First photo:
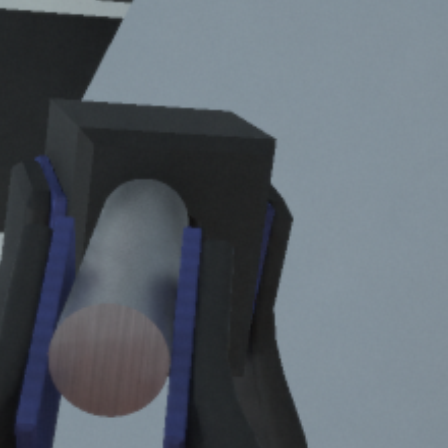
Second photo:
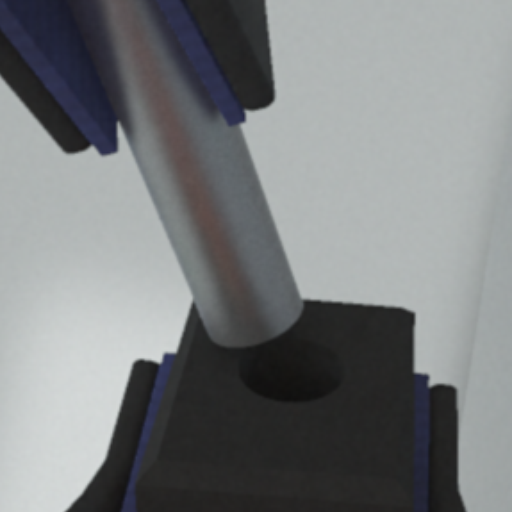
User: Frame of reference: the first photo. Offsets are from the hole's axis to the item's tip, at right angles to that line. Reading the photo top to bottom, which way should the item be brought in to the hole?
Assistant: Toward the bottom
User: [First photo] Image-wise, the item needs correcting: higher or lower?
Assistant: Lower
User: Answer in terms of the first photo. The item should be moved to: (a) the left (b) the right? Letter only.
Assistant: b
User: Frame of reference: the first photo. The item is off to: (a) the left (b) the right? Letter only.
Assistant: a
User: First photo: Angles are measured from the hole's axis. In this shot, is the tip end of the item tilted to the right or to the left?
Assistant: It's tilted to the right.
